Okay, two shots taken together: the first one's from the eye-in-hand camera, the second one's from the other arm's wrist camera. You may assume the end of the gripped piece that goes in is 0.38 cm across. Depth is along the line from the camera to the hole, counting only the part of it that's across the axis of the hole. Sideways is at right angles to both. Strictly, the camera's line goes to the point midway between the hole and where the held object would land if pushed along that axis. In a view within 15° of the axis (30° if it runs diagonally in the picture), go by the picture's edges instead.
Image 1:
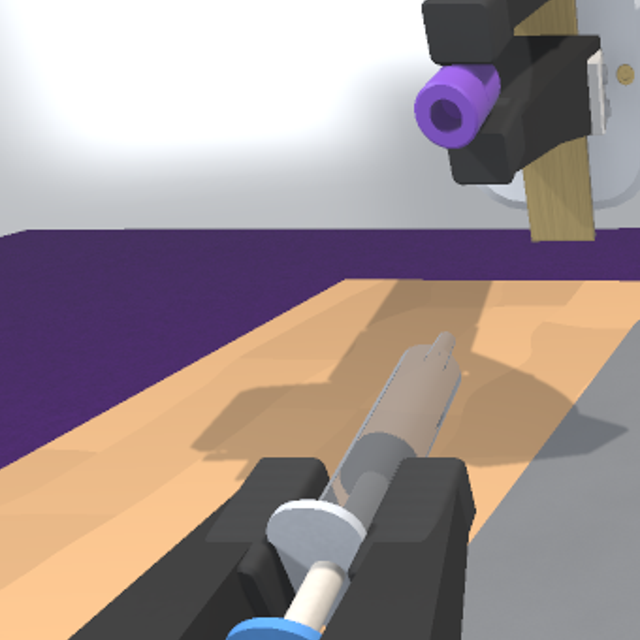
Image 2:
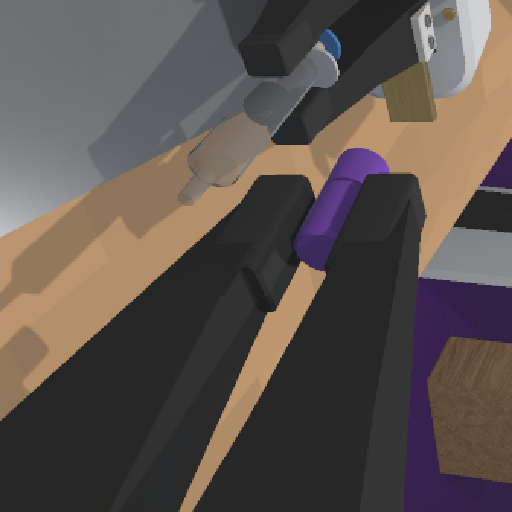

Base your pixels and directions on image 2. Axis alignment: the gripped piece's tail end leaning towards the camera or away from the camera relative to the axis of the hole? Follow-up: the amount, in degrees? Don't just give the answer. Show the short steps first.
Leading end at [185, 199]
50 mm back along its center line: [283, 86]
If it were straight, that would be at [280, 79]
The difference has a component of 5.1 px away from the camera
At about 3.18 px/mm, that's 5.1 / 3.18 = 1.6 mm
Its tail end leans asin(1.6 / 50) = 2° that way, so its leading end points towards the camera
Answer: away, 2°
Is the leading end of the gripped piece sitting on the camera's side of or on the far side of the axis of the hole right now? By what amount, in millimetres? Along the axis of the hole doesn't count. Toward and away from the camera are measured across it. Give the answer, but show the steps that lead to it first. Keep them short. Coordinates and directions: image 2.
Image 2: leading end at [185, 199], hole at [364, 168]
Image 1: leading end at [447, 339], hole at [446, 116]
Let g be the gap along the axis, d the offset away from image 2's camera, and s the offset to the right in image 2
s ≈ -23.2 mm
In image 2 it looks -19.9 mm out along the axis: 0.63 g - 0.77 d - 0.11 s = -19.9
In image 1 it looks 29.2 mm out along the axis: 0.32 g + 0.95 d - 0.06 s = 29.2
Solving: g = 0.1 mm, d = 29.2 mm
Answer: far side, 29.2 mm
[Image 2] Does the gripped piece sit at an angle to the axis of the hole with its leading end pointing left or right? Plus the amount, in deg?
left, 2°
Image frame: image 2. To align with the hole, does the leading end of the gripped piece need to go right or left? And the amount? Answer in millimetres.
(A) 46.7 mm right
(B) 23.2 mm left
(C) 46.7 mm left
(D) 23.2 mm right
D
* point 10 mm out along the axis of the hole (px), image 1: [432, 134]
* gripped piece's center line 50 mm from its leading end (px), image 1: [359, 512]
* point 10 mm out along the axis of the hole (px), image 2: [378, 139]
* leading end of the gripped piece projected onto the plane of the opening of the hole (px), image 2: [185, 200]
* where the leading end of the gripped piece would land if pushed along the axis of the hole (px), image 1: [447, 338]
